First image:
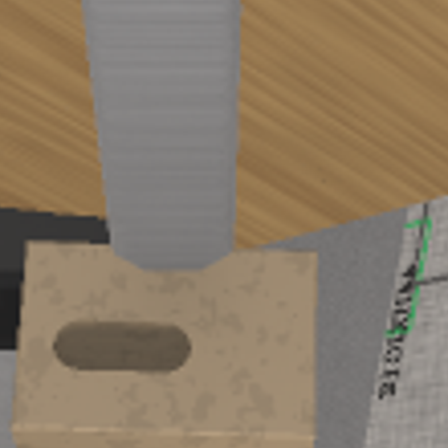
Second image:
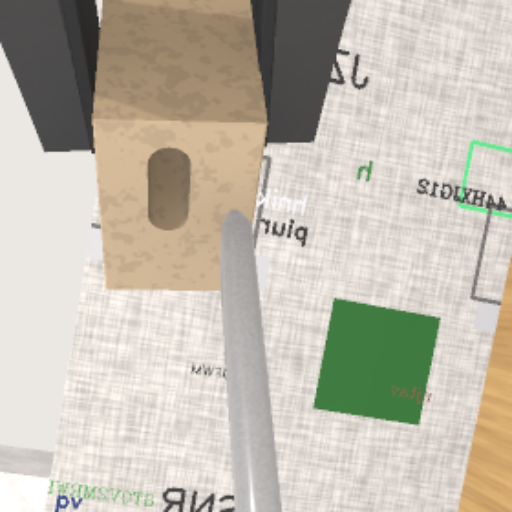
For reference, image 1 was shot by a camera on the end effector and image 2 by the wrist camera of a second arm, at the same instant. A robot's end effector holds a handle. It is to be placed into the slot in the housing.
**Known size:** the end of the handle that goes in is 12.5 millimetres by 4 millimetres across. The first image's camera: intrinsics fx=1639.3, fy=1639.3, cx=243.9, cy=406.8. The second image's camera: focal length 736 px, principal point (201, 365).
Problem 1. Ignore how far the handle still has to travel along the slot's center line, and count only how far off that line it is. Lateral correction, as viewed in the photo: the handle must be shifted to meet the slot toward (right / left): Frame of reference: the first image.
Left

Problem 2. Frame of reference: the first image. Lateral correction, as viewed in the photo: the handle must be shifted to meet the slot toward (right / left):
Left

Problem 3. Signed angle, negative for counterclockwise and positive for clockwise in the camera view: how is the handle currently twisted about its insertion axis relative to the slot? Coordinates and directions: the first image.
-3°

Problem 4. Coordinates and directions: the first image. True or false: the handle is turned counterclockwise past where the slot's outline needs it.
True

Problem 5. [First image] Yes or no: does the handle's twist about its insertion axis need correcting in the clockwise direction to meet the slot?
Yes

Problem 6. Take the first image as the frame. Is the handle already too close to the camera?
No

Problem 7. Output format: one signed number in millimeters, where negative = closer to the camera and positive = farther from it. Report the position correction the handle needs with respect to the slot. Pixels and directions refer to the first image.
-8.2
